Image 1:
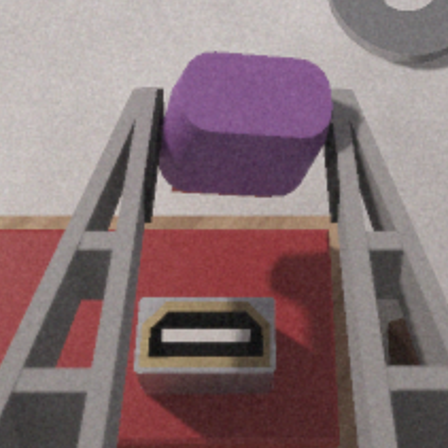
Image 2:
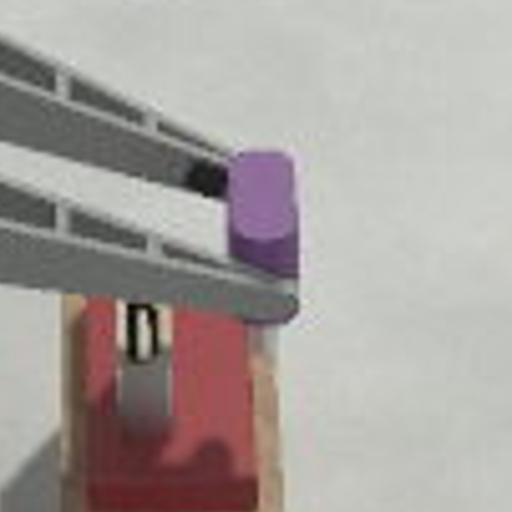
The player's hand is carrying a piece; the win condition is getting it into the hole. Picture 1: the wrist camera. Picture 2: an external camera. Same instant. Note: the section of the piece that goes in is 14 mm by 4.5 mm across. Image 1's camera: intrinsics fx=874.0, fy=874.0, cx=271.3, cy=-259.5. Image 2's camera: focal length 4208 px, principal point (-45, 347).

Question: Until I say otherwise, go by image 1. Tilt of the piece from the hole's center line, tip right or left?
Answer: Left

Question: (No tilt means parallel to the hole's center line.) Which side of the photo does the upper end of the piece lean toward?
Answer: The right.

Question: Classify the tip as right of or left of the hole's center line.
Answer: Right

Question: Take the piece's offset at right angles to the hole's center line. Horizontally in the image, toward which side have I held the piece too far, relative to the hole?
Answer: The right.

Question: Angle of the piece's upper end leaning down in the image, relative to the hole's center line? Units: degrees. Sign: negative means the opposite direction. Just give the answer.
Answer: -1

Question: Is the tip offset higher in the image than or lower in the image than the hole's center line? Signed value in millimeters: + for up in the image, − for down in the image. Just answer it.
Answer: 17.9

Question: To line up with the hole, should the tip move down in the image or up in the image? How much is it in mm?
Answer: Down, 17.9 mm
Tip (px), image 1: (221, 178)
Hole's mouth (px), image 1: (206, 333)
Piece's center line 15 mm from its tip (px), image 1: (239, 136)
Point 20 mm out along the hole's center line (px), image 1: (201, 292)
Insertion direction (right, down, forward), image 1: [-0.03, 0.71, 0.71]
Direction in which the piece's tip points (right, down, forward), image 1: [-0.19, 0.70, 0.68]
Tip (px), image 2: (262, 320)
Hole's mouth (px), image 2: (143, 331)
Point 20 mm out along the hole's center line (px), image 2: (139, 226)
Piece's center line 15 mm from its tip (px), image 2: (262, 253)
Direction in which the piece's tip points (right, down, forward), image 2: [0.05, 0.66, 0.75]
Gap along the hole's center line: 2.5 mm
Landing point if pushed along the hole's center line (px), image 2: (262, 333)
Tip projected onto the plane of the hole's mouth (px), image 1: (221, 184)

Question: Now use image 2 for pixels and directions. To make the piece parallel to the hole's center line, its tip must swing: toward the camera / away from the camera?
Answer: Toward

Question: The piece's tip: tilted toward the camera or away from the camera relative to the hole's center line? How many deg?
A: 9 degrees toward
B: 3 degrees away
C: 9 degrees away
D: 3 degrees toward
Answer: C
